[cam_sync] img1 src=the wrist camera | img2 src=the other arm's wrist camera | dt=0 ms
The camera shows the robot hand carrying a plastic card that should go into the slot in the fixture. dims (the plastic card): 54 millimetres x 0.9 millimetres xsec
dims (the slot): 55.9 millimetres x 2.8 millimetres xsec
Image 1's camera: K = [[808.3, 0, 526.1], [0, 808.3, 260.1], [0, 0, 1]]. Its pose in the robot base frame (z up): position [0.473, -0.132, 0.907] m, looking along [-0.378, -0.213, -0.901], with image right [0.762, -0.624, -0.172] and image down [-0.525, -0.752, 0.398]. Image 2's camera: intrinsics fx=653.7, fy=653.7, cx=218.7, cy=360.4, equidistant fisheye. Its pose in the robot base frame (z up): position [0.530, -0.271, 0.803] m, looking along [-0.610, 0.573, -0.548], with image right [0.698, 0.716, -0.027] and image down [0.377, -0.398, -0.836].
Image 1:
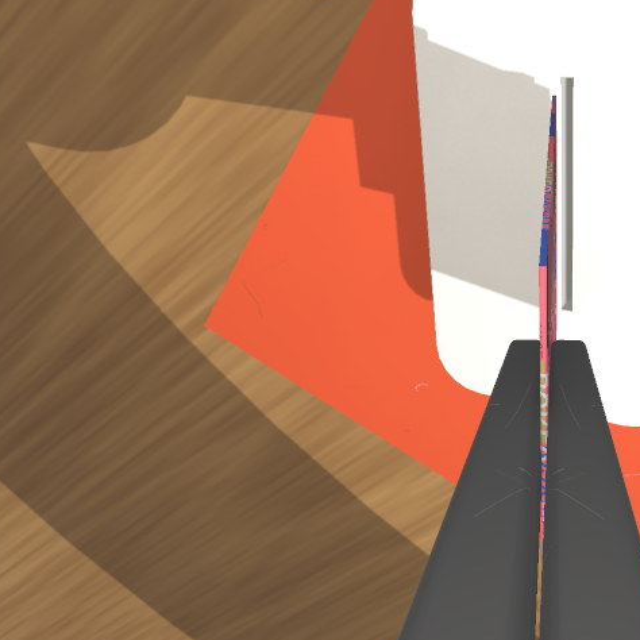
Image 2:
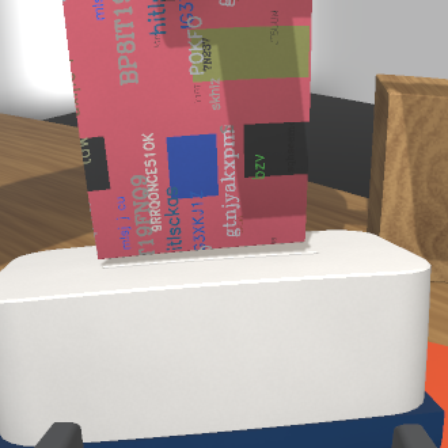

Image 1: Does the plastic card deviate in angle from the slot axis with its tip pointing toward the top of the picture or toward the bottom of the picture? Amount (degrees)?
1 degree up

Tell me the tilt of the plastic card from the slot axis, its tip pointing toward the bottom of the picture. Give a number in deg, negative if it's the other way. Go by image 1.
-1

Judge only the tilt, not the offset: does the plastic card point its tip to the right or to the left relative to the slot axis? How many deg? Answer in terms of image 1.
21 degrees left

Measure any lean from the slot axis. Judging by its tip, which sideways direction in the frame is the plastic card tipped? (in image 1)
Left

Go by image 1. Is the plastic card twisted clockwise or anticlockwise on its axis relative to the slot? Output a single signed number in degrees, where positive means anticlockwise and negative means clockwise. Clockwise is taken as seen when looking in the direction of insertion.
0

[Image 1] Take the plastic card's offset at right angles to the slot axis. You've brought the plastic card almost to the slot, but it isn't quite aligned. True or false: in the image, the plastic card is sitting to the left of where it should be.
True

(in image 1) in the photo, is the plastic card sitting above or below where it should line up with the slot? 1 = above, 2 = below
2

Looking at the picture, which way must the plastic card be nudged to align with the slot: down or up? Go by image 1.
Up
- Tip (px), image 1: (554, 212)
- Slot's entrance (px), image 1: (566, 201)
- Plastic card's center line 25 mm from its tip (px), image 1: (552, 259)
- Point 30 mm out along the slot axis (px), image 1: (512, 249)
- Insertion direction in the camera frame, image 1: [0.40, -0.38, 0.84]
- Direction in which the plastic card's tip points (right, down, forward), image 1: [0.05, -0.42, 0.91]
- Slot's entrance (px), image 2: (211, 259)
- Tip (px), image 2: (202, 249)
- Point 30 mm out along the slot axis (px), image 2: (205, 142)
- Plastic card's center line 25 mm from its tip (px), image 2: (197, 160)
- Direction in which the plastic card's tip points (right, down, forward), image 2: [0.03, 0.76, 0.65]
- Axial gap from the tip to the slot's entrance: 2.4 mm
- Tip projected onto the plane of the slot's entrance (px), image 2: (202, 258)
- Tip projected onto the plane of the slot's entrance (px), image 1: (558, 209)
